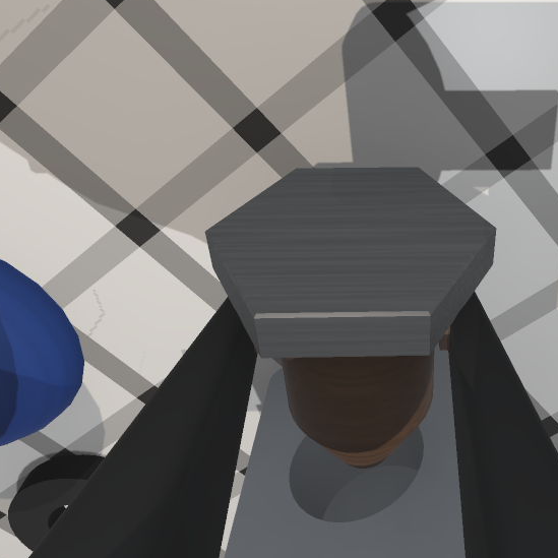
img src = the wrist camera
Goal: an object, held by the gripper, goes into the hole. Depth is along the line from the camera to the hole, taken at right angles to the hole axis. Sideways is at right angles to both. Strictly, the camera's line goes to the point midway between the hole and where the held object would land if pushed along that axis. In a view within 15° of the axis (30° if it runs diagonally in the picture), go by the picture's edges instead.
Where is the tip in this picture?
(364, 443)
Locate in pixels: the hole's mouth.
(356, 457)
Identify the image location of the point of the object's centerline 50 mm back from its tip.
(353, 267)
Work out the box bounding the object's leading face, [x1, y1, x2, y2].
[336, 419, 392, 468]
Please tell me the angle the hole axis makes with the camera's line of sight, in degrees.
43°
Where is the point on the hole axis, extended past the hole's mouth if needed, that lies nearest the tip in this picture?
(352, 449)
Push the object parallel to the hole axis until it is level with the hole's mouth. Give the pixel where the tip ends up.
(367, 451)
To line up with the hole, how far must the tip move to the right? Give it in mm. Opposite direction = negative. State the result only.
-2.8
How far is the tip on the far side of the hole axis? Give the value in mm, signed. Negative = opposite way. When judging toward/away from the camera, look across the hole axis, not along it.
+0.1
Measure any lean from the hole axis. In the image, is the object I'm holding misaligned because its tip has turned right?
No
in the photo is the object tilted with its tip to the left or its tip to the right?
left
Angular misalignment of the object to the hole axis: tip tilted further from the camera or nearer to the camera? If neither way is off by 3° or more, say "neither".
Further
